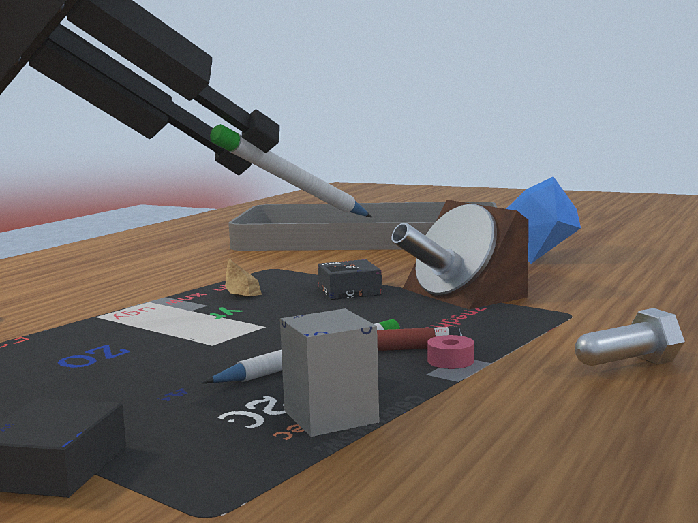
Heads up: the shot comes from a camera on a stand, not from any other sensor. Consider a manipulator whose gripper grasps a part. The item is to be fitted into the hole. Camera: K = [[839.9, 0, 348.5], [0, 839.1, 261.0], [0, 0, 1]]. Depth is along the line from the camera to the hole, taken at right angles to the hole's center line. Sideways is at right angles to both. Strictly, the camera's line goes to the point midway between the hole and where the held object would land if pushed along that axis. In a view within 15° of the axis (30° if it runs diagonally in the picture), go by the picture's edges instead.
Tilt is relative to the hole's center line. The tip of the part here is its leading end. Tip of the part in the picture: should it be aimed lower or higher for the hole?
lower
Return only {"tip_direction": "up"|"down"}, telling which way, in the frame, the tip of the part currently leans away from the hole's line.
{"tip_direction": "up"}
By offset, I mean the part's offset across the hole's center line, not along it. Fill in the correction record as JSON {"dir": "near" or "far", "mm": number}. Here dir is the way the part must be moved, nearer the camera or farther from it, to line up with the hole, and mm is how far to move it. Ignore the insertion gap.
{"dir": "far", "mm": 4}
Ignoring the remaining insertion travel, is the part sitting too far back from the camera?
No.
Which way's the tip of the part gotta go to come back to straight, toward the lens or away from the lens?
Toward
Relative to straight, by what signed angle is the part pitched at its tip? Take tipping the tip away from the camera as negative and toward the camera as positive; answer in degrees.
-13.0°
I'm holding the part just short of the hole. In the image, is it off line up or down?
down
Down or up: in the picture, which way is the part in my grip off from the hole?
down
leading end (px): (371, 216)
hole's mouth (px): (399, 232)
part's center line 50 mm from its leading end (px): (312, 184)
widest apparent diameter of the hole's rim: 19 px
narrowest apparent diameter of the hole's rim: 11 px
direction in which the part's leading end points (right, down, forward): [0.63, 0.29, 0.72]
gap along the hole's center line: 2.5 cm
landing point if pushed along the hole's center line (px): (401, 237)
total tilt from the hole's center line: 13.5°
